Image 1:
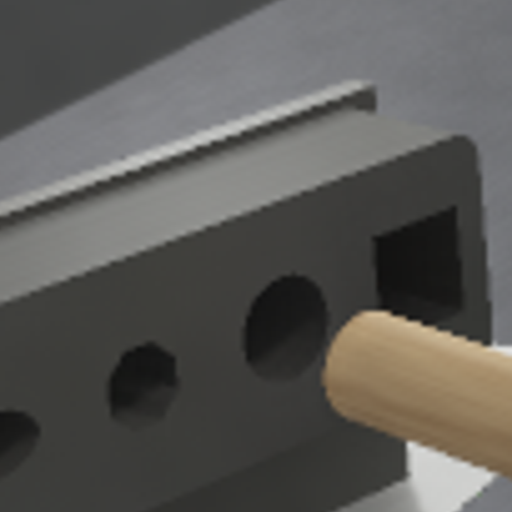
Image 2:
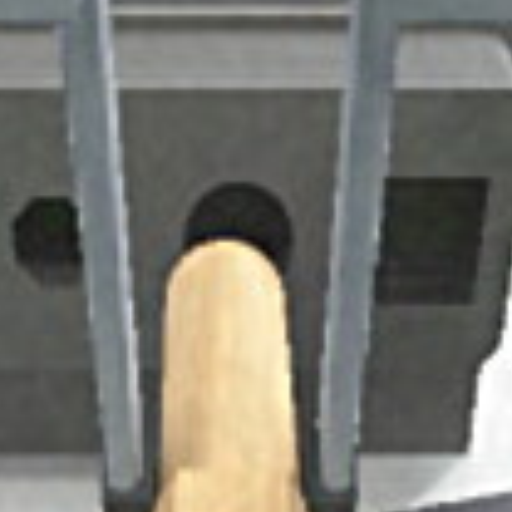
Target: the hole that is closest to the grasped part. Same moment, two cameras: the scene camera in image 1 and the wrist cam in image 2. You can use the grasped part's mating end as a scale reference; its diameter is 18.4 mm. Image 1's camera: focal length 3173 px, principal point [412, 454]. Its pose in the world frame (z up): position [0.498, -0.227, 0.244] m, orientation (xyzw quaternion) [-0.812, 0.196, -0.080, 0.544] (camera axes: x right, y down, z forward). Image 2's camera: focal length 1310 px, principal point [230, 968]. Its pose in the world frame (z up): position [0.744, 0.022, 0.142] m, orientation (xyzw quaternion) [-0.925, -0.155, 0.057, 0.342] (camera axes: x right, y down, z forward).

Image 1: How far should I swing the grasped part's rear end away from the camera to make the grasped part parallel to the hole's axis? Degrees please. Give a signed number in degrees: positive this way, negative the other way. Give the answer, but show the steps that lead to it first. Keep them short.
If it were straight, the grasped part would be seen about 45° from end-on
It's seen about 47° from end-on
Its rear end leans 47 - 45 = 2° away from the camera, so its tip points toward the camera
Answer: -2
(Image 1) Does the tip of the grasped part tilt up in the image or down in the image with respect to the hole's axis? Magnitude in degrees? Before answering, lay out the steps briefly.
Tip at [365, 365]
30 mm back along its center line: [496, 412]
If it were straight, that would be at [493, 406]
The difference has a component of 4.1 px down in the image
At about 6.36 px/mm, that's 4.1 / 6.36 = 0.6 mm
Its rear end leans asin(0.6 / 30) = 1° that way, so its tip points up in the image
Answer: up, 1 degree
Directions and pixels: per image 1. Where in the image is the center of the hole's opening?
[286, 329]
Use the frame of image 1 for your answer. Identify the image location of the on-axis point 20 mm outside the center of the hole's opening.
[365, 354]
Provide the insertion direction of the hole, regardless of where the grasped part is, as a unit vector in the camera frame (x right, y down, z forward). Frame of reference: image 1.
[-0.68, -0.24, 0.69]
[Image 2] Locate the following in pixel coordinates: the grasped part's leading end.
[224, 303]
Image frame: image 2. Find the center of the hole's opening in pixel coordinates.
[238, 242]
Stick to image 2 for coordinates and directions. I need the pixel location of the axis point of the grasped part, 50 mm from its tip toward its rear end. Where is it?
[228, 476]
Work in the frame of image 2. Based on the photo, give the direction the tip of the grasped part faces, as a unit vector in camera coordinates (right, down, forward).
[-0.01, -0.78, 0.62]
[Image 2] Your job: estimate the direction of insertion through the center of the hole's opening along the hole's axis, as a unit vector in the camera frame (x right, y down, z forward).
[0.00, -0.76, 0.65]
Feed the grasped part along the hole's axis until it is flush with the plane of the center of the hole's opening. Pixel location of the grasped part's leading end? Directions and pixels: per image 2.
[225, 245]
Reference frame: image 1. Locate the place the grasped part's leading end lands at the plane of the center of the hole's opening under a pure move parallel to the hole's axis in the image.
[276, 336]
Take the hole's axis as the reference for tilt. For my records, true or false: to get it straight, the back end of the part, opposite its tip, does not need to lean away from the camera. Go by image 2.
True
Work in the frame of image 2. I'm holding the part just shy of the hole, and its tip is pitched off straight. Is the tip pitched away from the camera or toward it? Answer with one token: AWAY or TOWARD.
TOWARD
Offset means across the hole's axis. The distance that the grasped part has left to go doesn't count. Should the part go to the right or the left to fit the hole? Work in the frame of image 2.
It should go to the right.
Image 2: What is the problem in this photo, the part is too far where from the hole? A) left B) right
A
